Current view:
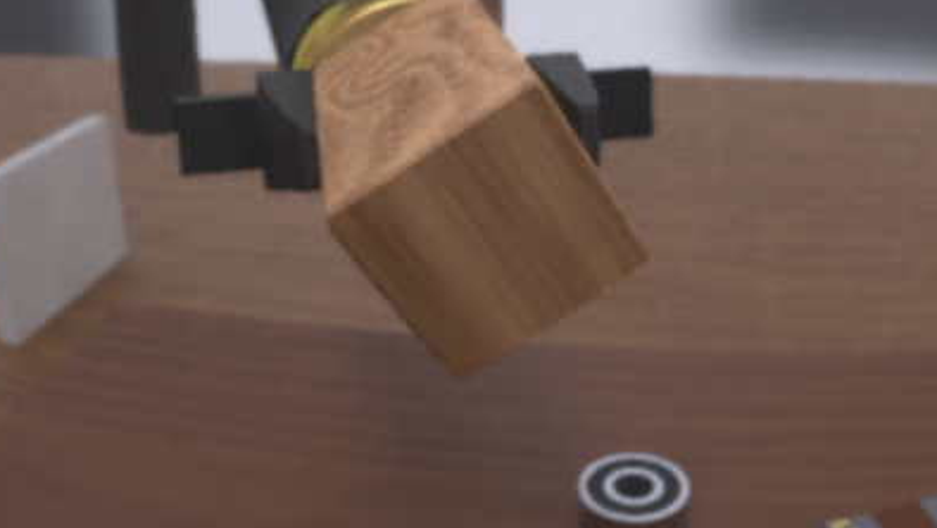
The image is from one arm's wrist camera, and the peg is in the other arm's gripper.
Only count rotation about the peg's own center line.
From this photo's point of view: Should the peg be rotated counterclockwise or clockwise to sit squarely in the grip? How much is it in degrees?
clockwise, 31°
